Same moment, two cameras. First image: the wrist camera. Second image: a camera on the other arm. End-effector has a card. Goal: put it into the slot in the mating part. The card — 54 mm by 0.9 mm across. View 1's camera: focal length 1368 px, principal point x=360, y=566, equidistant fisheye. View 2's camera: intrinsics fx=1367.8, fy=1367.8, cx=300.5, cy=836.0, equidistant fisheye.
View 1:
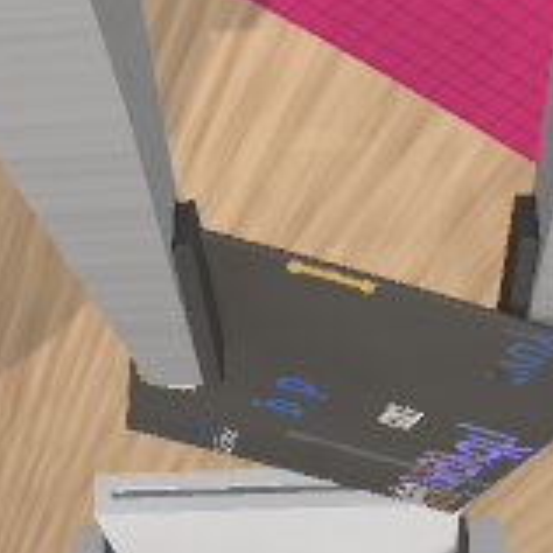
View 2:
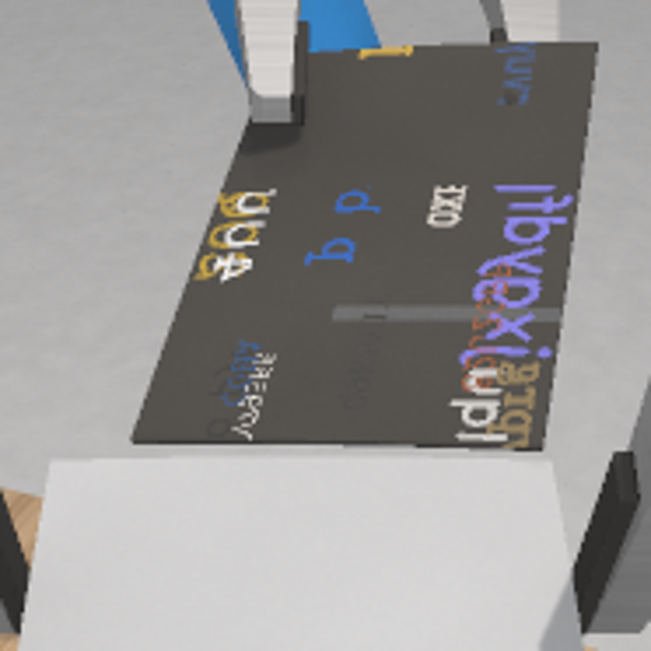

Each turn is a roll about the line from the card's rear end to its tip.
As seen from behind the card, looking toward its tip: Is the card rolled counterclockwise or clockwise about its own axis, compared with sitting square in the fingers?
Clockwise
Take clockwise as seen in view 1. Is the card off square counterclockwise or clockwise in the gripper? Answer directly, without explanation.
Clockwise
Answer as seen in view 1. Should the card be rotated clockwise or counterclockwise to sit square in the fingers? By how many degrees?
14 deg counterclockwise
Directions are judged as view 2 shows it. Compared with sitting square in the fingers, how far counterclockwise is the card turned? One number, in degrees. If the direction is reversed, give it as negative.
14
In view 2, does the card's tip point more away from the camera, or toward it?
Toward
